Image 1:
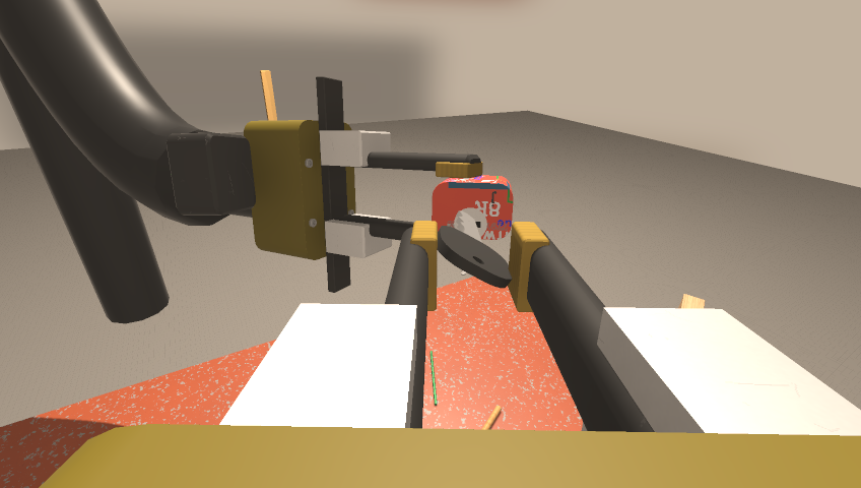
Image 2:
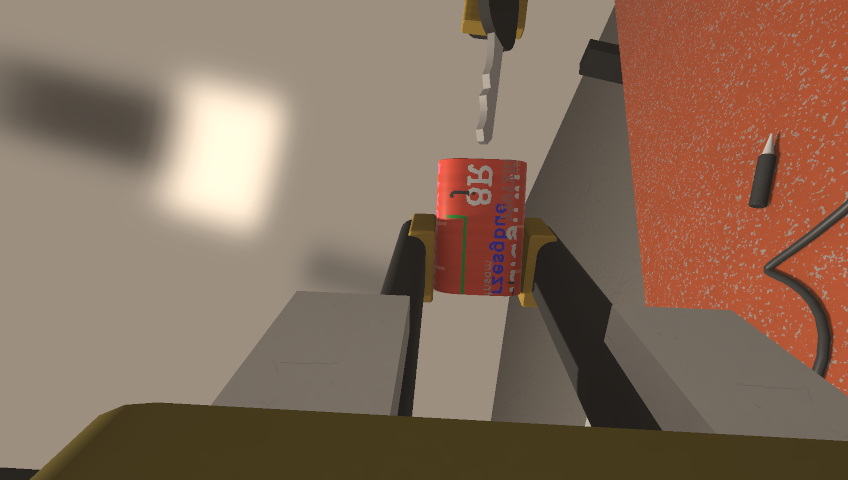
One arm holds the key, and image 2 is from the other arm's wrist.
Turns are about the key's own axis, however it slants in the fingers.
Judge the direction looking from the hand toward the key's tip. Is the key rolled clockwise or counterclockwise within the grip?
Clockwise
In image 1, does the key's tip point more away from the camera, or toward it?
Away
